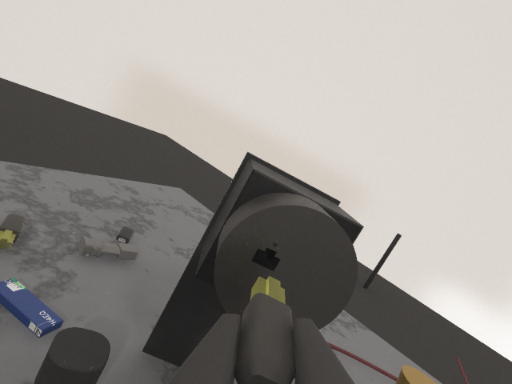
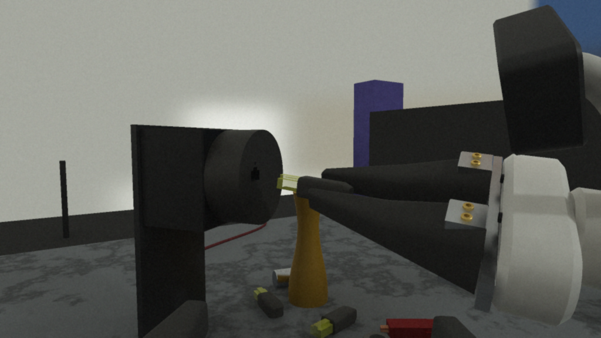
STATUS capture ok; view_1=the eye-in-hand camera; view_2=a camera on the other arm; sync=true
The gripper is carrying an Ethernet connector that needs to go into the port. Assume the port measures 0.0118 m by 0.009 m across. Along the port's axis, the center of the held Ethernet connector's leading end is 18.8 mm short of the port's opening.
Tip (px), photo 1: (268, 288)
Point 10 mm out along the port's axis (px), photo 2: (268, 176)
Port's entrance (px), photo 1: (265, 260)
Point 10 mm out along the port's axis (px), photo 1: (268, 269)
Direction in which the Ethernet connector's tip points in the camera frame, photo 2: [-0.89, -0.15, 0.42]
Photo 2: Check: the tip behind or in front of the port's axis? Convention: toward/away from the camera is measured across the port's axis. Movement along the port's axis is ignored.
Behind
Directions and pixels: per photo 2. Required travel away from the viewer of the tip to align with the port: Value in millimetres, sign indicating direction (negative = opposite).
-1.6
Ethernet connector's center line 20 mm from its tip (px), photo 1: (266, 321)
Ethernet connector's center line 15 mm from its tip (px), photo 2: (301, 186)
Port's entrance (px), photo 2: (255, 175)
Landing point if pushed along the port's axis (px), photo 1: (264, 268)
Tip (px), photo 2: (281, 182)
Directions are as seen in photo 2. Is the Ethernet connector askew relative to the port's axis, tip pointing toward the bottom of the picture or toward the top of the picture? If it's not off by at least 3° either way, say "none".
Up
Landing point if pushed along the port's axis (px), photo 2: (256, 181)
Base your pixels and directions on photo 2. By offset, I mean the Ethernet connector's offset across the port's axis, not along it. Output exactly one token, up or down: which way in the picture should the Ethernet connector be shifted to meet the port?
up
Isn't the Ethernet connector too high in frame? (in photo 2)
No
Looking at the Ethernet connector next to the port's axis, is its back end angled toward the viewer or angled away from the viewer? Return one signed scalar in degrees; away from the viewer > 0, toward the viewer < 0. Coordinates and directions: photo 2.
-3.3
